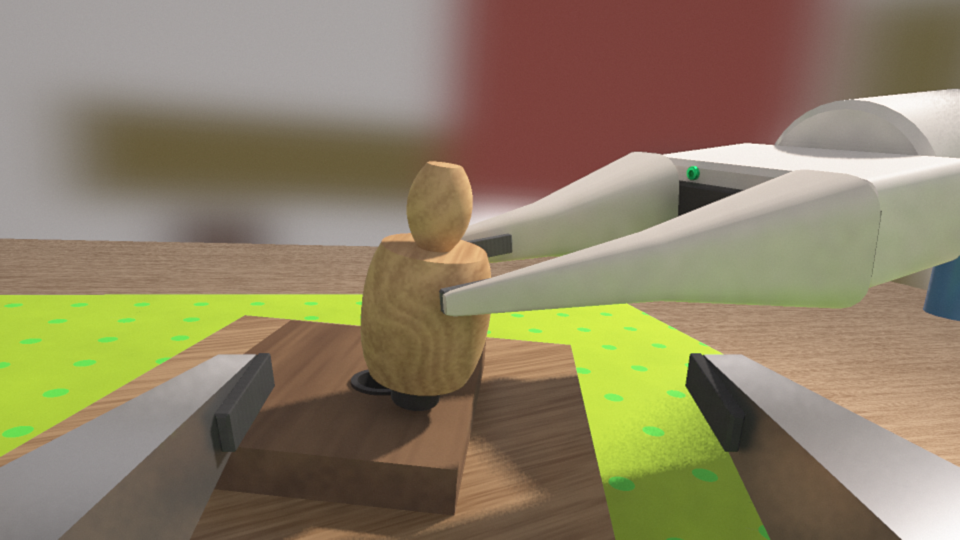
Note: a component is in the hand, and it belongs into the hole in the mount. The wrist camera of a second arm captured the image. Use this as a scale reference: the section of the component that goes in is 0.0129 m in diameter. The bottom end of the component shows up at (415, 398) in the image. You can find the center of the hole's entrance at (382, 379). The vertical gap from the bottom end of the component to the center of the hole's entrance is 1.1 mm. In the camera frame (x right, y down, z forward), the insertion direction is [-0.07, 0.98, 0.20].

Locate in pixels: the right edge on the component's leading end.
(438, 400)

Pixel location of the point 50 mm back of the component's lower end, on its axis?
(438, 214)

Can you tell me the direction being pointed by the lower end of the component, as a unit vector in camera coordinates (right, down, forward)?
[-0.14, 0.95, 0.29]

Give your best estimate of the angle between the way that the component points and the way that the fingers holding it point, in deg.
79 deg

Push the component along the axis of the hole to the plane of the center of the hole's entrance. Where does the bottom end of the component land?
(414, 402)

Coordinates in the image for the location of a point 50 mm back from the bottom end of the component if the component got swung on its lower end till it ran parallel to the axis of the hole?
(424, 209)

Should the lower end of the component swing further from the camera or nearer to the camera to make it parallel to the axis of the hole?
nearer

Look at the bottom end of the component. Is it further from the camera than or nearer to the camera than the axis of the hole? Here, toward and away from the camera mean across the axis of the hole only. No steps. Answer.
nearer

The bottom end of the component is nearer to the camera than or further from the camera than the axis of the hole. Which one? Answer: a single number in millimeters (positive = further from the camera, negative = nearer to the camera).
-15
